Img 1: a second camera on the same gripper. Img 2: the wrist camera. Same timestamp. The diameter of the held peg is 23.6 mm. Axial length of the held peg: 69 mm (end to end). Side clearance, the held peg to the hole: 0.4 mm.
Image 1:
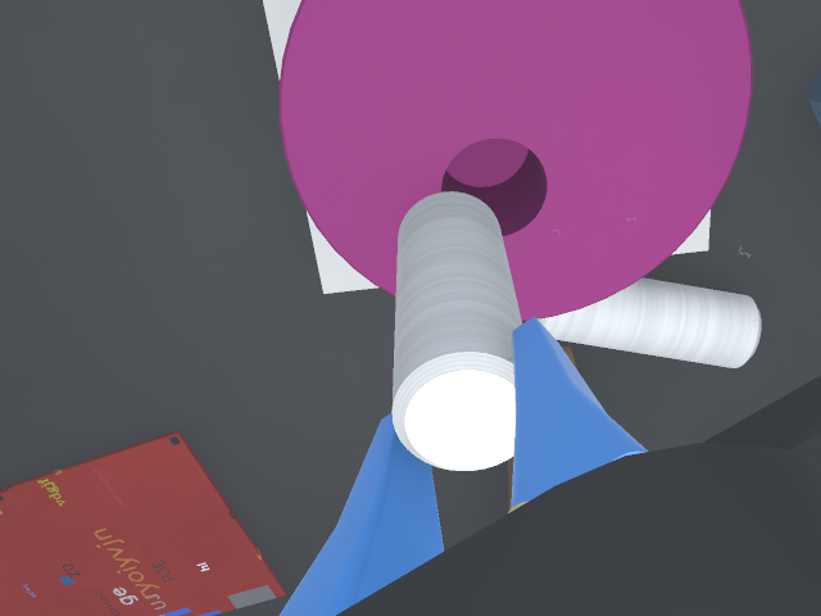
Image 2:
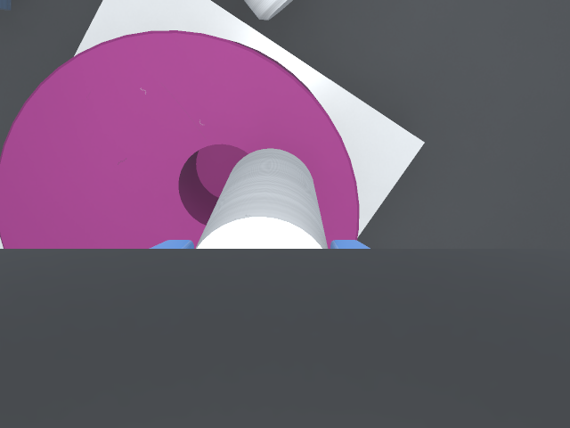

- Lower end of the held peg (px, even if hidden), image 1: (449, 236)
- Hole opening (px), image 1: (494, 189)
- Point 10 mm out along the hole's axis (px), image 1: (498, 206)
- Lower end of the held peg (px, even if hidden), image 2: (270, 190)
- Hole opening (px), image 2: (221, 187)
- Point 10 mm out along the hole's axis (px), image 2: (217, 196)
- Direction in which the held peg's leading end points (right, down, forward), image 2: [0.00, -0.27, 0.96]
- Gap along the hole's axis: 5.6 mm
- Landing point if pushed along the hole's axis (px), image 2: (271, 185)
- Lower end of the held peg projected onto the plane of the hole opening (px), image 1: (448, 226)
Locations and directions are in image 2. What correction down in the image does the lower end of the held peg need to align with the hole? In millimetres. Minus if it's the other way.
0.4
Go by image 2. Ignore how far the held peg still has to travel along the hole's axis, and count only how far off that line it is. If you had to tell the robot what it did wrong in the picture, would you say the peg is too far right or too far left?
I'd say it's too far right.
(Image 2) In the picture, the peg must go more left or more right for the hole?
More left
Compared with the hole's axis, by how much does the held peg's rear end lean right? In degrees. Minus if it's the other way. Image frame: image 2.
0.0
